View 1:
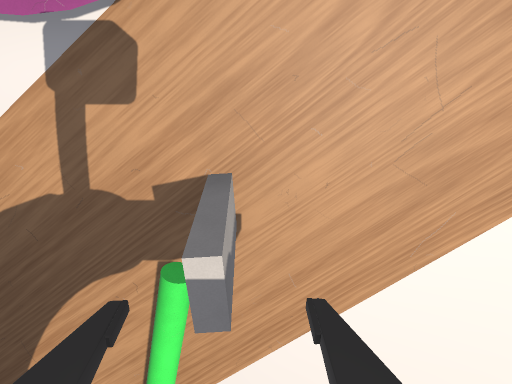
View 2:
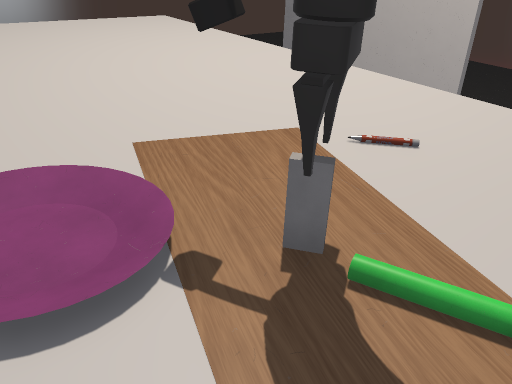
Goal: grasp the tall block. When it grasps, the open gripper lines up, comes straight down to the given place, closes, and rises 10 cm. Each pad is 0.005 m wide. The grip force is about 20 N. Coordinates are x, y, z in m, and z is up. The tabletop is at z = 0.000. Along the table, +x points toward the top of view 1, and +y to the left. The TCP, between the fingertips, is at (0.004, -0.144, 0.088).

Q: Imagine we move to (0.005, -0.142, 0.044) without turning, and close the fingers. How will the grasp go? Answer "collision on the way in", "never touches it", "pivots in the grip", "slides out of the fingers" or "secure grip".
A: secure grip

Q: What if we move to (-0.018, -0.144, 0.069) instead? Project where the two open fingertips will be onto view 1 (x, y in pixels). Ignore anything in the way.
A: (150, 311) and (296, 310)

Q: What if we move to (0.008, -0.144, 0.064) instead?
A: (145, 260) and (297, 259)

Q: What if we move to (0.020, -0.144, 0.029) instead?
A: (161, 202) and (288, 202)

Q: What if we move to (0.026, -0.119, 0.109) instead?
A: (5, 301) and (238, 299)
